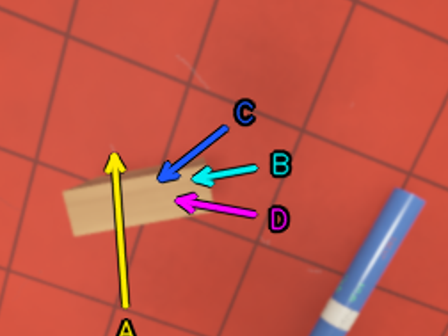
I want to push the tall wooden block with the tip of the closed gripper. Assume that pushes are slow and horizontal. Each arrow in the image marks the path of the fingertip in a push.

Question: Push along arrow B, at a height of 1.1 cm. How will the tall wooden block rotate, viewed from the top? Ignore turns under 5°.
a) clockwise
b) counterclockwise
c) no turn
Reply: c
